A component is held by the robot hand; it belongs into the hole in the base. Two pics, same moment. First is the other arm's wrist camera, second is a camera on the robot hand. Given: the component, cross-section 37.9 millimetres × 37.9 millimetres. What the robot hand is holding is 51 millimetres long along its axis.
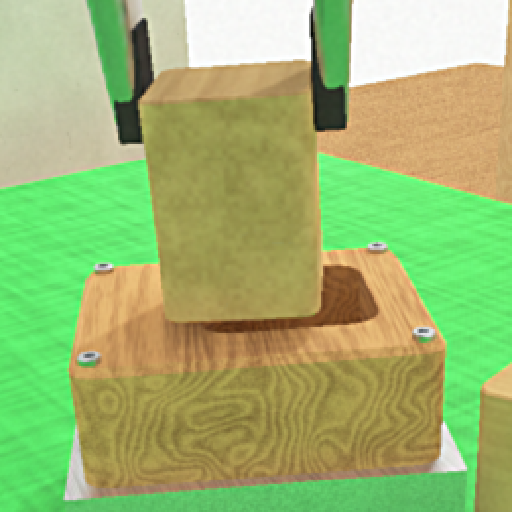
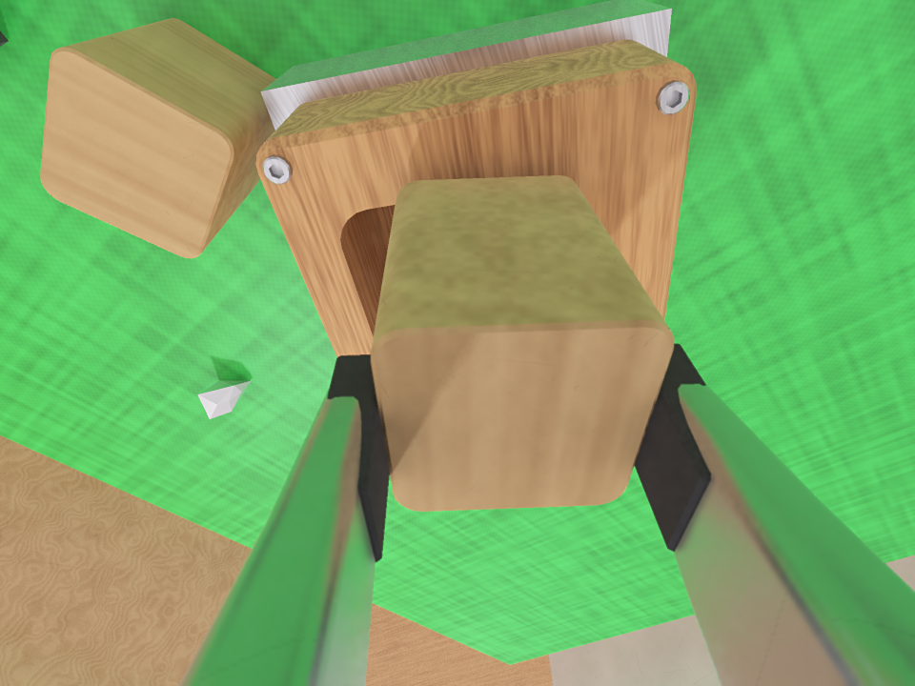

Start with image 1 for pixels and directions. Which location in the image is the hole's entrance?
(283, 296)
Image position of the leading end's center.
(247, 292)
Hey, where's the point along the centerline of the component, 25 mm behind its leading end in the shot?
(238, 194)
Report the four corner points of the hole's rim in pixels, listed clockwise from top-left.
(195, 274), (357, 262), (384, 321), (199, 335)
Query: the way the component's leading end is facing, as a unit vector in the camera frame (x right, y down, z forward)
[0.08, 0.84, 0.53]
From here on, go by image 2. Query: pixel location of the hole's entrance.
(448, 286)
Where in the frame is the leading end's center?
(485, 260)
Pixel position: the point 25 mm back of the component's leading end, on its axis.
(497, 325)
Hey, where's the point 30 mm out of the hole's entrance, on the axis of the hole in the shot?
(448, 368)
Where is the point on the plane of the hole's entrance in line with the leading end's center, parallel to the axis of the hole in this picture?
(484, 250)
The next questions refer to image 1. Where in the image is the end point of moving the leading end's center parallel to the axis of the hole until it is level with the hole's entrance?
(248, 310)
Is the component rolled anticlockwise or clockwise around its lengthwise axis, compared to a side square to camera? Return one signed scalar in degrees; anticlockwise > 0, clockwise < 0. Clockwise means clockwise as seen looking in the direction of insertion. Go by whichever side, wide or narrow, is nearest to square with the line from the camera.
-6
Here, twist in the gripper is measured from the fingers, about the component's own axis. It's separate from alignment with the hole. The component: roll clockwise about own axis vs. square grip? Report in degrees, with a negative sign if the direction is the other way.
0
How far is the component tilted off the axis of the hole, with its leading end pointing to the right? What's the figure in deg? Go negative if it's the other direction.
+2
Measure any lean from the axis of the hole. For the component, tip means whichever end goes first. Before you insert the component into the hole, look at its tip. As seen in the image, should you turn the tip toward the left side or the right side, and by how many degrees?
The left side, 2 degrees
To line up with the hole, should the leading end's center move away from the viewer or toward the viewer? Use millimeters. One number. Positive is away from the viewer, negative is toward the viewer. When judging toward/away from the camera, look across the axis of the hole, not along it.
+9.0
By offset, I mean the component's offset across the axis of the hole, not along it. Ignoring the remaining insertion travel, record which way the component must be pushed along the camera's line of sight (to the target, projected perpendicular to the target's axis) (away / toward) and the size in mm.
Away, 9.0 mm
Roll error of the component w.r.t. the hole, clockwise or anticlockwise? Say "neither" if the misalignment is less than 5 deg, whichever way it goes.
Clockwise
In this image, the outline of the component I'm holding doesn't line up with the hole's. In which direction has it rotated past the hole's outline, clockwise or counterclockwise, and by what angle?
Clockwise, 8°.
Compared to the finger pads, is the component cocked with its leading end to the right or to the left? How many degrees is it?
0 deg
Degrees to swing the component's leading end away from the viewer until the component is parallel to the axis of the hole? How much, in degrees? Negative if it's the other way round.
-1
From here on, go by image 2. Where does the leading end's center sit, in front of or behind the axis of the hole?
In front
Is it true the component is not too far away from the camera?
Yes
